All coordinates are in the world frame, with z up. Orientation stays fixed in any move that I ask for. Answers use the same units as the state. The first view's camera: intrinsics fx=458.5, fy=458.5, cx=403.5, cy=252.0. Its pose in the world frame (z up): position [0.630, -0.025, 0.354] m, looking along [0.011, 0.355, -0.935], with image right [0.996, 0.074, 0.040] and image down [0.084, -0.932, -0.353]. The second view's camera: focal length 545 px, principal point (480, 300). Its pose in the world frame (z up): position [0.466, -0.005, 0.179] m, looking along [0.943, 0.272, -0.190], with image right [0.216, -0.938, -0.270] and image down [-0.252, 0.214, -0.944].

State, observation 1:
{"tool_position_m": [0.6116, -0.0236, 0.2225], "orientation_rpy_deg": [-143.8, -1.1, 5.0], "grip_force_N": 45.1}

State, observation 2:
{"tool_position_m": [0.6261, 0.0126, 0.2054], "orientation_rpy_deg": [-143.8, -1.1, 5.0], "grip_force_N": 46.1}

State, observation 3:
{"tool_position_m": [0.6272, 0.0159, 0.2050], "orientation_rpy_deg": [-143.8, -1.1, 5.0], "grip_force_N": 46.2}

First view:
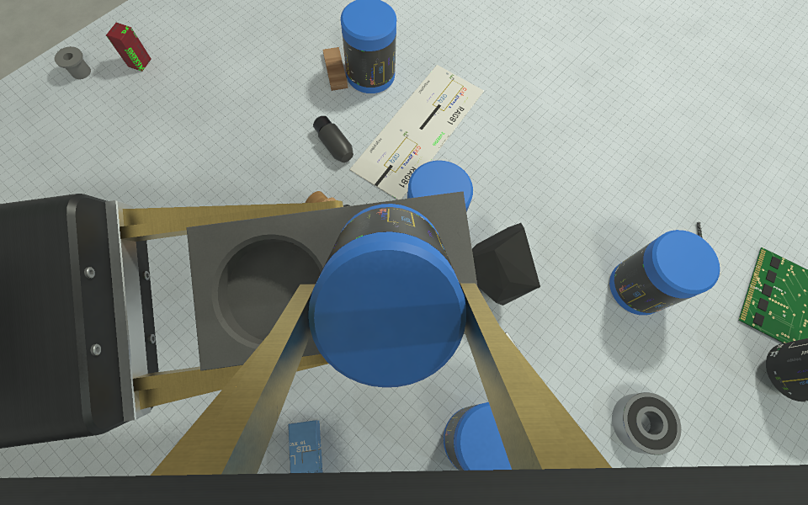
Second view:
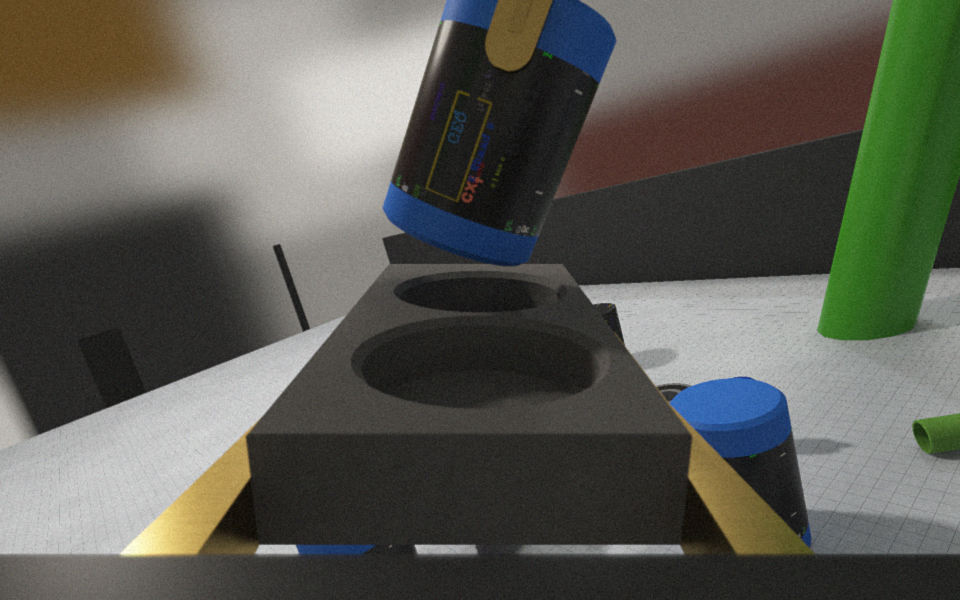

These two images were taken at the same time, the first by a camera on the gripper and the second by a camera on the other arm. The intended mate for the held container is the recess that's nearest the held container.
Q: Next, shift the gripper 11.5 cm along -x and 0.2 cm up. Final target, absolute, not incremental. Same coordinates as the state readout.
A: [0.5122, 0.0159, 0.2070]
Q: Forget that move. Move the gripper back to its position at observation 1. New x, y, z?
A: [0.6116, -0.0236, 0.2225]
